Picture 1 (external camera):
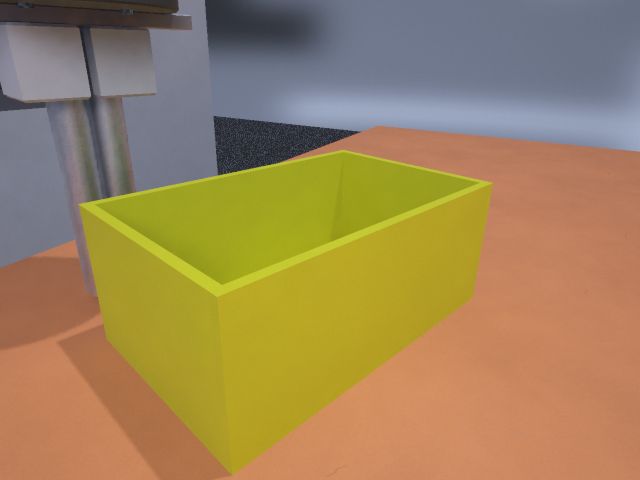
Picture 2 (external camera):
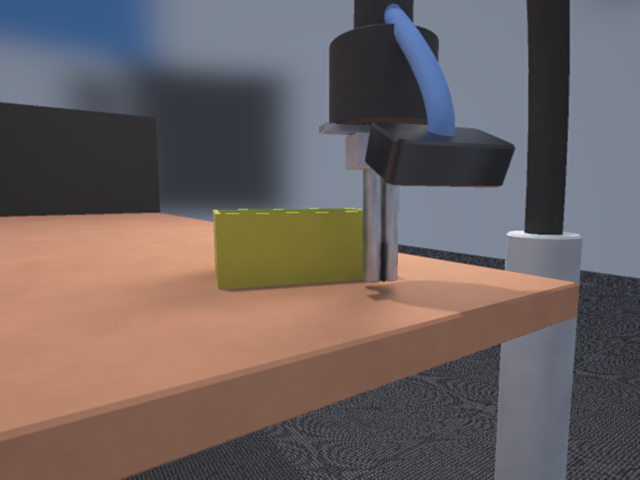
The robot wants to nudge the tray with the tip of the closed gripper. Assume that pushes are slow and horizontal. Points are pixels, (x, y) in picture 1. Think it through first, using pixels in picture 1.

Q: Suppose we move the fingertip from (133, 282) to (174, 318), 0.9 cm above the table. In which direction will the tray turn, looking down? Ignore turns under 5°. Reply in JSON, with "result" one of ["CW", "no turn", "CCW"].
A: Center of mass: (306, 272)
Looking along the push, its line passes 5.0 cm right of the center of mass.
Pushing on the right turns it counterclockwise.
Answer: {"result": "CCW"}
